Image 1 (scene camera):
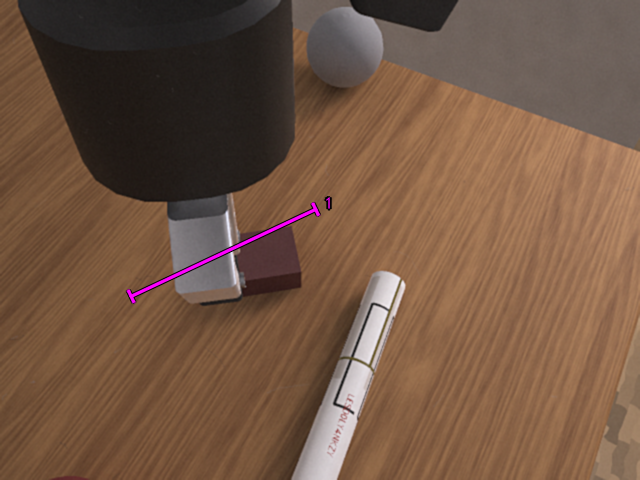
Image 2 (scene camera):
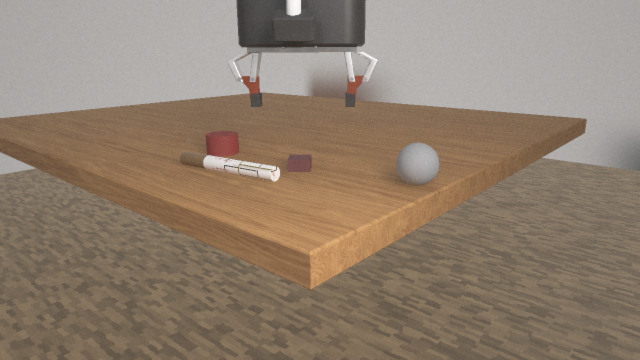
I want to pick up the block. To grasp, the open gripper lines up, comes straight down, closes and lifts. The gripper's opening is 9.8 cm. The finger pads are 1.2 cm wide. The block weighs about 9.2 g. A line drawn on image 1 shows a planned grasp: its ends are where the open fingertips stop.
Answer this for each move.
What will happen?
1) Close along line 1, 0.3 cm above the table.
A finger catches its edge, and pushes it aside.
